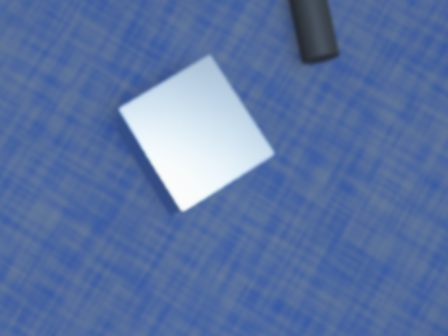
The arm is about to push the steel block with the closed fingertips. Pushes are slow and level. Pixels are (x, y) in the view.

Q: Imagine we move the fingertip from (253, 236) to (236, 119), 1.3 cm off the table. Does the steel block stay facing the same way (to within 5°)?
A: No
